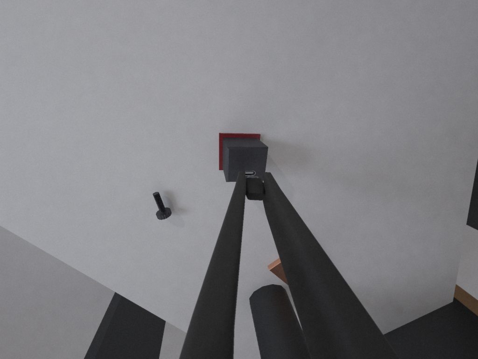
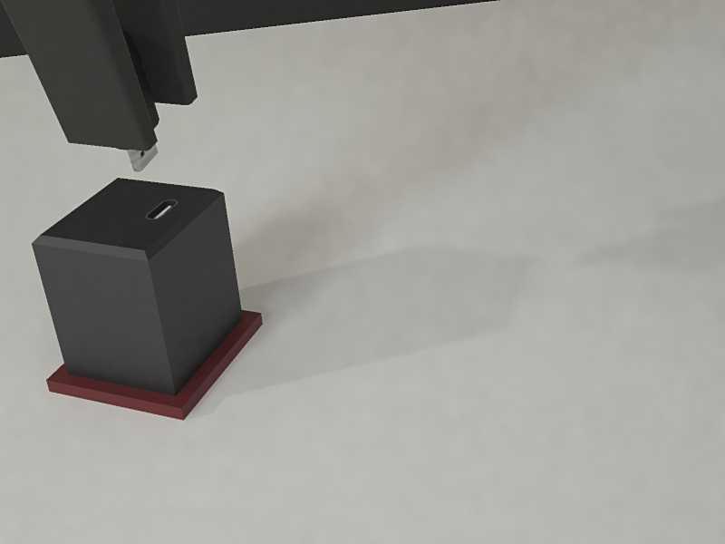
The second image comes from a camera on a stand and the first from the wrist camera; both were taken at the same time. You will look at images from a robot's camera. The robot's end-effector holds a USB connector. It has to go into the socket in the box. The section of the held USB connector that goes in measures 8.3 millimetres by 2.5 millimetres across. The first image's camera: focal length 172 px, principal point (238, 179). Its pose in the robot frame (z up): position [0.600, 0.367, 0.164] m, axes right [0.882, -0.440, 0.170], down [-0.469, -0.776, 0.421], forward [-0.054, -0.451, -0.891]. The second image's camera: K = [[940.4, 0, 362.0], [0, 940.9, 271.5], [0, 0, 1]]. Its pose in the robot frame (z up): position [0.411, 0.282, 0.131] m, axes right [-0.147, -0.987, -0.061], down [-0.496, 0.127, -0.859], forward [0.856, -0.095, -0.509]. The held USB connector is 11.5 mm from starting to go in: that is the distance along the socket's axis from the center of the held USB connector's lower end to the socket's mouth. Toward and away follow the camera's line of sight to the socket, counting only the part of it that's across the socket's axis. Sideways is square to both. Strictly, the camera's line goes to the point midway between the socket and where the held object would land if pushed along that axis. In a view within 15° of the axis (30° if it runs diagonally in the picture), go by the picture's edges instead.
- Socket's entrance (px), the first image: (249, 173)
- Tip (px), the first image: (252, 177)
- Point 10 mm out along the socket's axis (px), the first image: (252, 178)
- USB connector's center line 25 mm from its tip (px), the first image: (255, 194)
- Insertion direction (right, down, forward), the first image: [-0.17, -0.42, 0.89]
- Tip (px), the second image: (145, 161)
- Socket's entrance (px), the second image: (161, 209)
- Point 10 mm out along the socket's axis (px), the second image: (154, 168)
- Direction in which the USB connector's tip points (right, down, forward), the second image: [0.12, 0.76, 0.64]
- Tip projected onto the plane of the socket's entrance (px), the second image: (155, 209)
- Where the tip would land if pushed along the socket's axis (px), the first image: (249, 171)

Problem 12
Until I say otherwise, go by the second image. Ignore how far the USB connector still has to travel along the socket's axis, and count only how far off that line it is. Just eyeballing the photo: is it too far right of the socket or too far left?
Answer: It's too far left.

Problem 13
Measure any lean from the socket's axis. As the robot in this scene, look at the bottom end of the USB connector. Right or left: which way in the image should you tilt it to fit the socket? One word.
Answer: left

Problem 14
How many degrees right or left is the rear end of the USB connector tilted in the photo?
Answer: 6° left.

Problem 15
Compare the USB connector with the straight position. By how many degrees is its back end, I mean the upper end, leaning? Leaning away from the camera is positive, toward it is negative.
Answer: -8°
